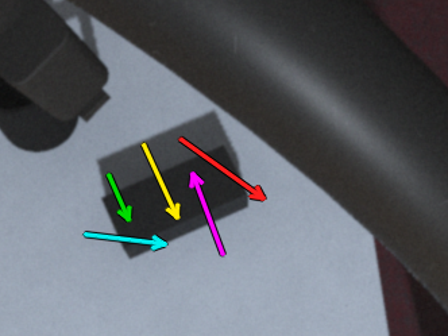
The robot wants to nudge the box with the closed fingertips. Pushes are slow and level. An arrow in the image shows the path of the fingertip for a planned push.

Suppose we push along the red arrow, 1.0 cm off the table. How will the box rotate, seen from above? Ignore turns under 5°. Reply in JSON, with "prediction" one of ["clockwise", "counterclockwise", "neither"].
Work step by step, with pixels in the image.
The push goes from [181, 139] to [262, 198].
In the image, it goes mostly right.
The center of mass is at [176, 202].
The push's line passes above the center of mass.
Pushing right, above the center of mass, turns it clockwise.
Answer: {"prediction": "clockwise"}
